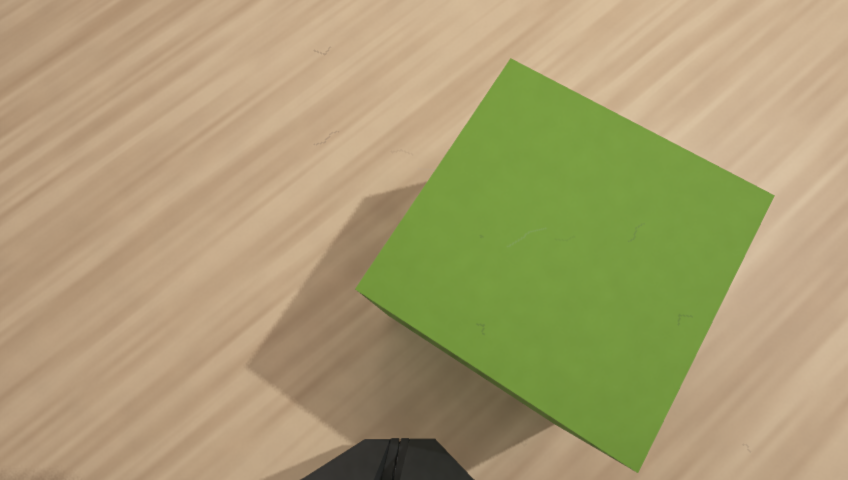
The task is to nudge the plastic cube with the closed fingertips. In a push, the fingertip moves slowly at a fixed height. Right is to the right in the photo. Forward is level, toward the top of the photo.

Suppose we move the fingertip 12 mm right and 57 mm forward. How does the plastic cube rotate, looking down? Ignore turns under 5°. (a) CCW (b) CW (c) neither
b

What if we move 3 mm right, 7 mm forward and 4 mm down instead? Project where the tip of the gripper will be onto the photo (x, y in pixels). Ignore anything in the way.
[414, 420]

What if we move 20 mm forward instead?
[401, 366]
